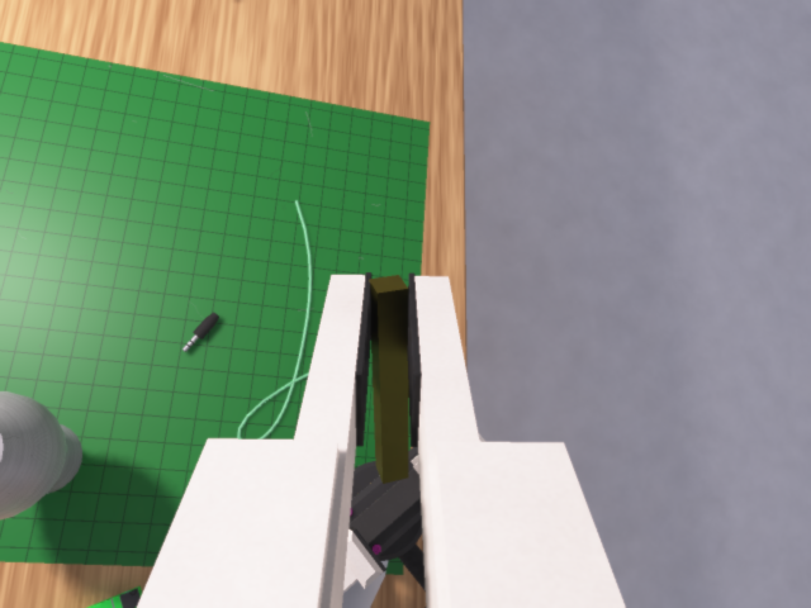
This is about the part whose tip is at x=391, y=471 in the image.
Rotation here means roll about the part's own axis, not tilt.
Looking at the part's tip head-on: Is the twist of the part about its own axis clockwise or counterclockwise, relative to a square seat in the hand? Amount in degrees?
Clockwise, 17.0°
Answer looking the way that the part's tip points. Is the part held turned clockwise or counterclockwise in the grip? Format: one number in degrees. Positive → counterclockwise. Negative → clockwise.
+17.0
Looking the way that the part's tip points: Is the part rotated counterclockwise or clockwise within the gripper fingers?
Counterclockwise
